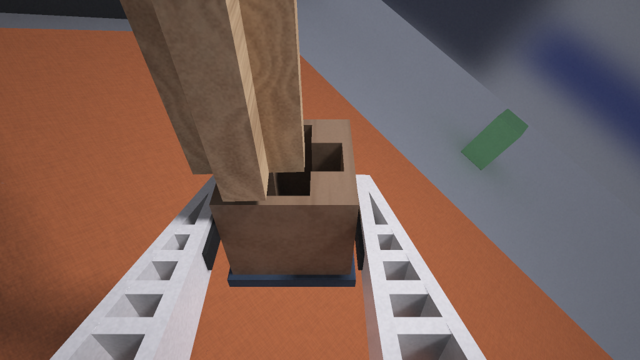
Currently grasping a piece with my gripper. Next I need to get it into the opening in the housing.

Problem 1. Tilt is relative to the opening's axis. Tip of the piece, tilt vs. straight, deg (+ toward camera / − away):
-4°
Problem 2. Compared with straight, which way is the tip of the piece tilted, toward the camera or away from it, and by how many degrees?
Away from the camera, 4°
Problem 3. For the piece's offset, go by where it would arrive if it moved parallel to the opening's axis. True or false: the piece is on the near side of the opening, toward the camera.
True
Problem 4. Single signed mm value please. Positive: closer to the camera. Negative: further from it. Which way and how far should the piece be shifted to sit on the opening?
-3
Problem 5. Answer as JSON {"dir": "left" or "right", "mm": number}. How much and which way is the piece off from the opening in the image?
{"dir": "left", "mm": 10}
